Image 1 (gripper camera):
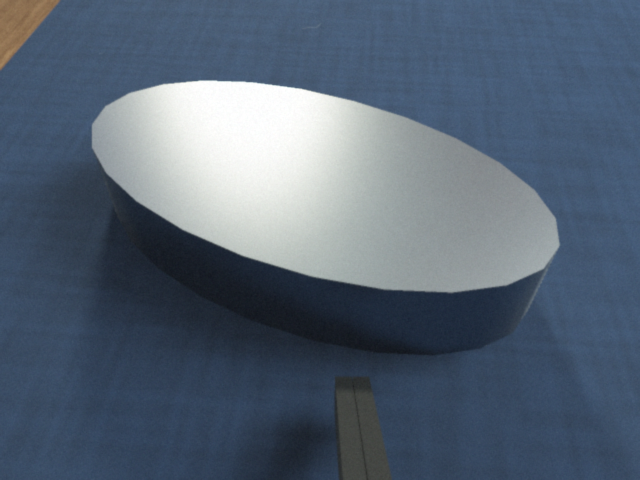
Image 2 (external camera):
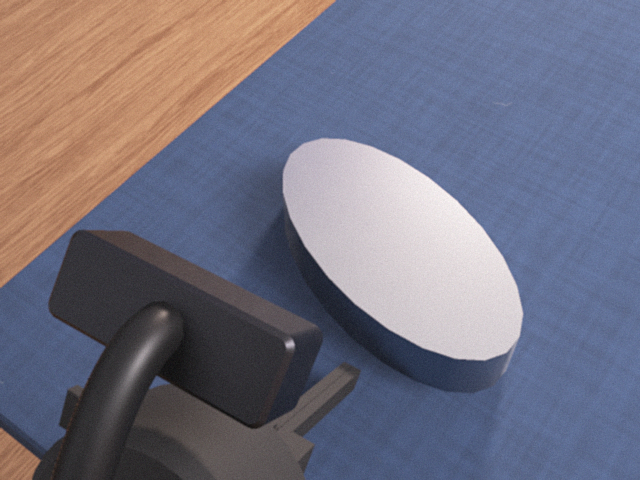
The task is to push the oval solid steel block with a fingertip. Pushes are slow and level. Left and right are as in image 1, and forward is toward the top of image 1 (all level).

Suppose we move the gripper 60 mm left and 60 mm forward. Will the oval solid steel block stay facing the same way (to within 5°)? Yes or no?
No
